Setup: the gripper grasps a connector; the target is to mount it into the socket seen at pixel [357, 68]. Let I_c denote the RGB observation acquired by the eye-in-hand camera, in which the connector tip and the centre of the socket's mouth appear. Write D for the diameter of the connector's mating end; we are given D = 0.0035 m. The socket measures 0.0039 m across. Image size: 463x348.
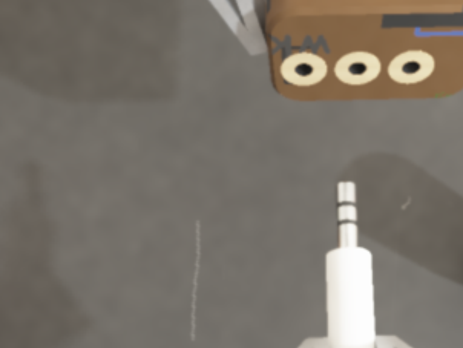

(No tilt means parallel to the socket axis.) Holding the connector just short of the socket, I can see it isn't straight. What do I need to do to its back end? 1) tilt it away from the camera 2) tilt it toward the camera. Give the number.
2
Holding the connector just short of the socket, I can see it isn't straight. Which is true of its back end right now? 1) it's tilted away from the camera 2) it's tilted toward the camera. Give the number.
1
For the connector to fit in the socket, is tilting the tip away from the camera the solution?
Yes
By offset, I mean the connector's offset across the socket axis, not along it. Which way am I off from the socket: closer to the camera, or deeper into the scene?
Closer to the camera.
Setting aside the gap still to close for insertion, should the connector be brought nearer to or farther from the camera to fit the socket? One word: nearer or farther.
farther
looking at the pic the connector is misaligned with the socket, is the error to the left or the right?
to the left
